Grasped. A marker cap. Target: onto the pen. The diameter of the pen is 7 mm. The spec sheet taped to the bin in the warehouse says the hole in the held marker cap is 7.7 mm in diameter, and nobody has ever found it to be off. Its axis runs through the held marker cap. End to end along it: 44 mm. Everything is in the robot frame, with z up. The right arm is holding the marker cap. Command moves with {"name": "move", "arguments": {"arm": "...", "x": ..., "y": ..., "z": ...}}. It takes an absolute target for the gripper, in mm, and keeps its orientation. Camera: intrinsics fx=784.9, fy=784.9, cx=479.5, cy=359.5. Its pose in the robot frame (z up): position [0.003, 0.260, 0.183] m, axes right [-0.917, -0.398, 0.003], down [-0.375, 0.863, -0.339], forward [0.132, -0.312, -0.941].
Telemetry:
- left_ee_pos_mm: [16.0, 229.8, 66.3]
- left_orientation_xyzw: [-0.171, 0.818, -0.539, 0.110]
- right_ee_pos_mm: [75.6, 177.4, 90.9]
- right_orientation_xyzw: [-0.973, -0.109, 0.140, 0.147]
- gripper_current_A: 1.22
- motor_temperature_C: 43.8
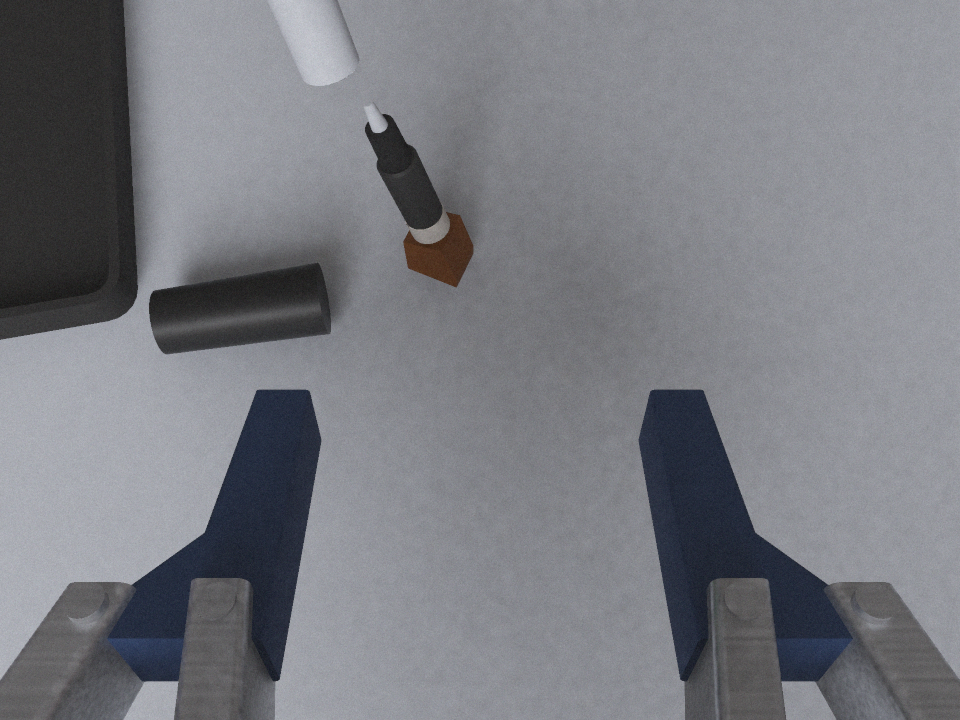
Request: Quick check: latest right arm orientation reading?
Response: [-0.973, -0.109, 0.140, 0.147]
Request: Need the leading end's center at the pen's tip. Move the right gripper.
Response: {"name": "move", "arguments": {"arm": "right", "x": 70.1, "y": 176.0, "z": 82.5}}
